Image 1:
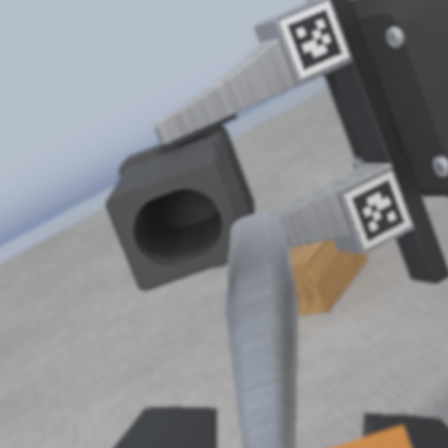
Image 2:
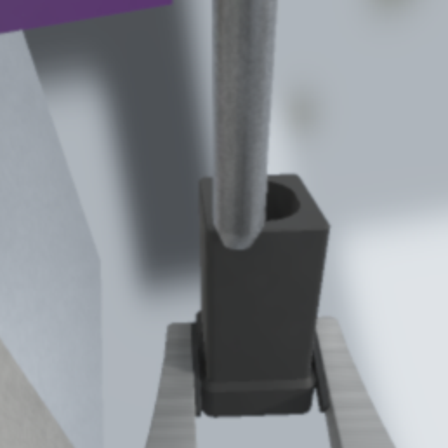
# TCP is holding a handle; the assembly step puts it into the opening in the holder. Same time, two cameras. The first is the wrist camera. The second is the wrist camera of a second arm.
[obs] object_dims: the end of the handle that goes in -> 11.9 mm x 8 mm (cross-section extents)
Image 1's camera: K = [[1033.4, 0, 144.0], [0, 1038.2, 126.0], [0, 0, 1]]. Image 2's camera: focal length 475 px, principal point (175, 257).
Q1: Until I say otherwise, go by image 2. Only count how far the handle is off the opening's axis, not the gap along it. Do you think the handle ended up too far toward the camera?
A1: Yes
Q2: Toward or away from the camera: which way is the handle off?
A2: Toward the camera
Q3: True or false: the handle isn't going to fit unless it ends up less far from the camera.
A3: False
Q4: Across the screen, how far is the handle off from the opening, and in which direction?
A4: 3.4 mm to the left
